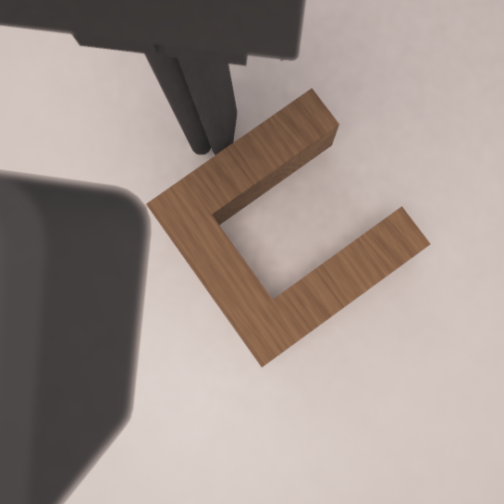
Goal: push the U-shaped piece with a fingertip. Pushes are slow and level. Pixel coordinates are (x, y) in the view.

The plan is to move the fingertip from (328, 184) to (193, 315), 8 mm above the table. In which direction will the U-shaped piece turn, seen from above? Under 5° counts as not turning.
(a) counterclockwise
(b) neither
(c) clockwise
b
